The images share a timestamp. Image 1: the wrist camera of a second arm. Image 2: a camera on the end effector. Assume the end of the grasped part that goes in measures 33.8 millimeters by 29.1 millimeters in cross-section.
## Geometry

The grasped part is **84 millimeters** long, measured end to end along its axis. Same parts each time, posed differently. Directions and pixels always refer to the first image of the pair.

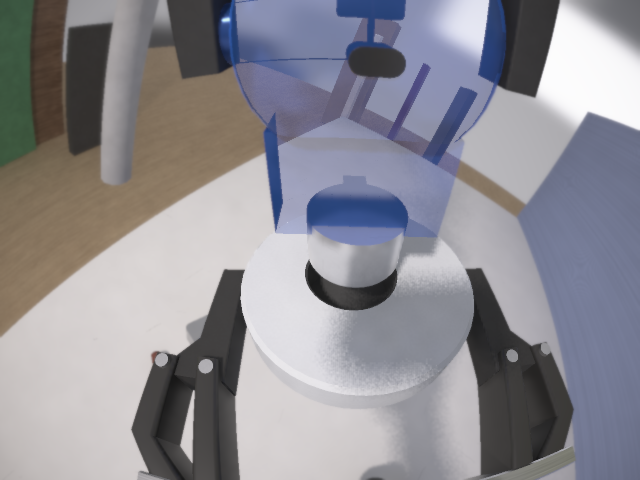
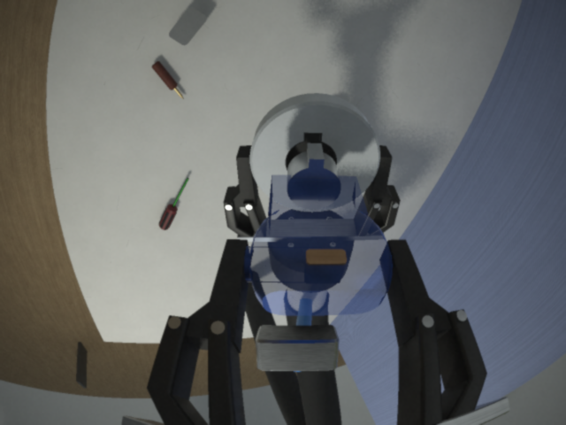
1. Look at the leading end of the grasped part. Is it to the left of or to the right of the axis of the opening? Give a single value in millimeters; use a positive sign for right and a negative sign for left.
0
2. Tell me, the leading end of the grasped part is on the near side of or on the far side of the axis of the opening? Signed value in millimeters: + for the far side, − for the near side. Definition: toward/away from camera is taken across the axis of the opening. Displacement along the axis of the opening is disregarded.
0
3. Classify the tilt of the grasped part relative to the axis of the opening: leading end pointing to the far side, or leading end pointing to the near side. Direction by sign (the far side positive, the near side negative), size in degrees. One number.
0
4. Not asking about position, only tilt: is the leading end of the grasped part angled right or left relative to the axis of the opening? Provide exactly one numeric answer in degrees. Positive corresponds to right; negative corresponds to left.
0
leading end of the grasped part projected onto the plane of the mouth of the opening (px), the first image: (351, 271)

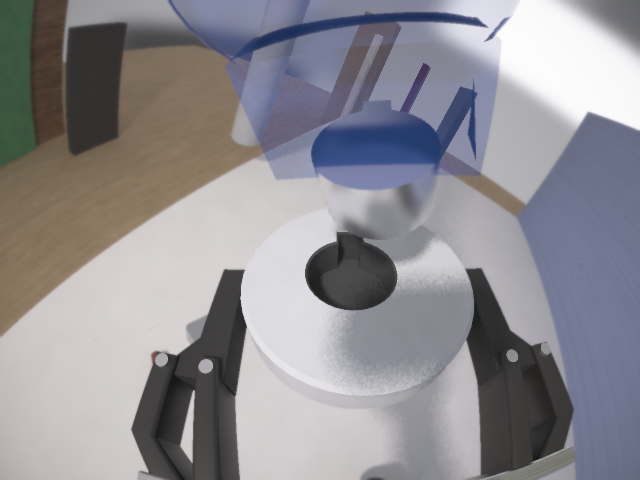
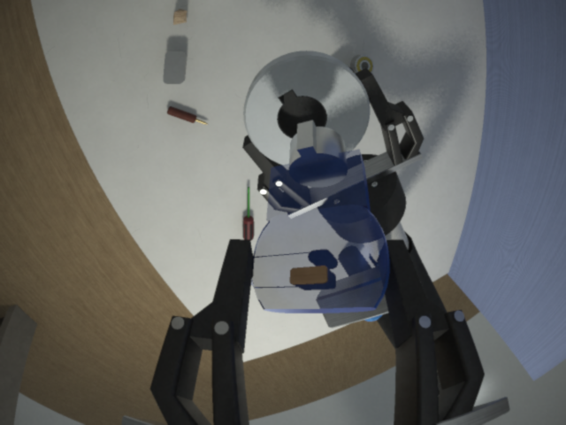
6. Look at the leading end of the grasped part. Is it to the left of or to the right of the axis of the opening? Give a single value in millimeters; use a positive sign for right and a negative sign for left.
6
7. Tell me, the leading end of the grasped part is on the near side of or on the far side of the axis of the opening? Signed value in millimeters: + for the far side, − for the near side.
-2
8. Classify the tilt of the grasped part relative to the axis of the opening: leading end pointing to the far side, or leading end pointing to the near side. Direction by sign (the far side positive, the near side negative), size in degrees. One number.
15
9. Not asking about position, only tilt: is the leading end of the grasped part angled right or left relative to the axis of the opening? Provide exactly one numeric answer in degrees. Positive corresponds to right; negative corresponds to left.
10
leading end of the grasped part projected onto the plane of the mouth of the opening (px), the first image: (367, 277)

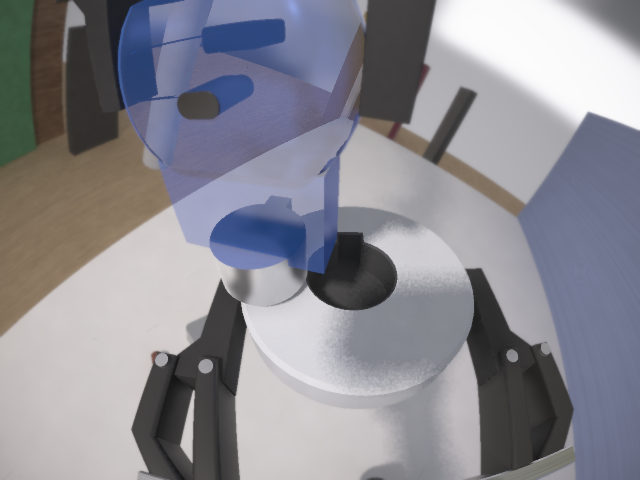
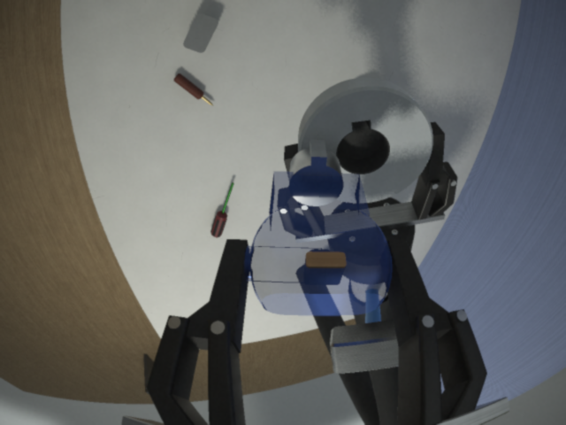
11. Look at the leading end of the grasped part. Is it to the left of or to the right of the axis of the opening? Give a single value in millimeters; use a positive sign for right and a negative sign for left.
-29
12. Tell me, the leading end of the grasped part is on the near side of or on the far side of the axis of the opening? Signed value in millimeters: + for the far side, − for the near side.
0
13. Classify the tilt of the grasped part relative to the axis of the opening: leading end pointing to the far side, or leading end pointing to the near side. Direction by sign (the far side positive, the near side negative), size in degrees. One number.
0
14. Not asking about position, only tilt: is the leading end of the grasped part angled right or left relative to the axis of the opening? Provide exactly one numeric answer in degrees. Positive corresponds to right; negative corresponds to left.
0
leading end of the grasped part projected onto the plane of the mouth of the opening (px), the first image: (265, 276)

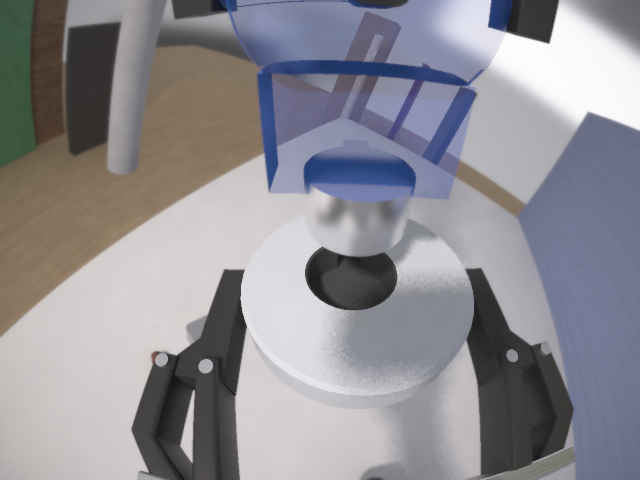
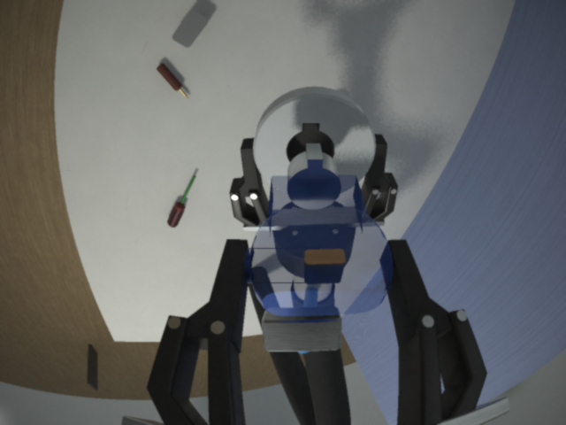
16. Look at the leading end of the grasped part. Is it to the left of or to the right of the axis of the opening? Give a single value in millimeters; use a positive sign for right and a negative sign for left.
0
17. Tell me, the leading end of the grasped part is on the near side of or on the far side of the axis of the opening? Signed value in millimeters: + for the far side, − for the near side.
0
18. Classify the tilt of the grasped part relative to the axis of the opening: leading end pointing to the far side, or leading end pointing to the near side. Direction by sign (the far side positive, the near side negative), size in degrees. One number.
0
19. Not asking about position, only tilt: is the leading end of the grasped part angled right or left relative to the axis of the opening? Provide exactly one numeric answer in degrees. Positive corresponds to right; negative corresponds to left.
0
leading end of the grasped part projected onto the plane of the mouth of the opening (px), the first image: (350, 272)

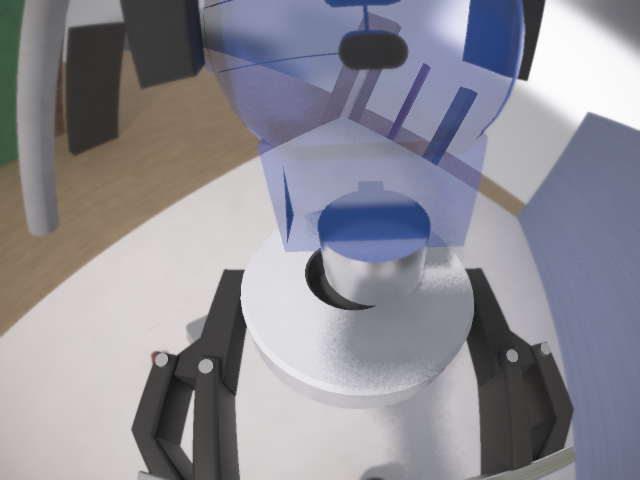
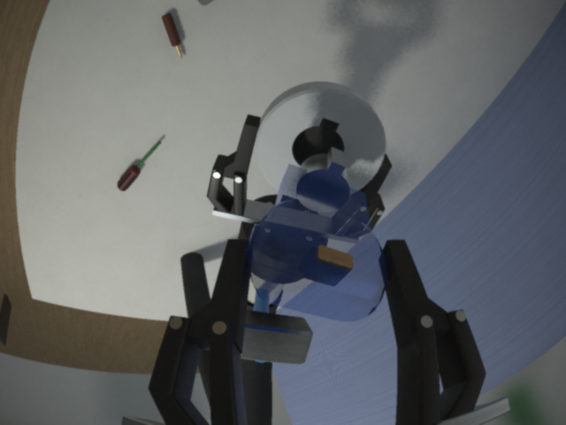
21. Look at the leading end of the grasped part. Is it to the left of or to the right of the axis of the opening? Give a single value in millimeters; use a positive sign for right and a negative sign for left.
7
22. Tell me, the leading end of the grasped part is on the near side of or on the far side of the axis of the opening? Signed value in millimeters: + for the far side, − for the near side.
-7
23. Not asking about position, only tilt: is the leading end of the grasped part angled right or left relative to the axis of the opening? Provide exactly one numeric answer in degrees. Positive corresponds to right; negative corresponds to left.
6
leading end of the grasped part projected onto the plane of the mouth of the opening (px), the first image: (369, 291)
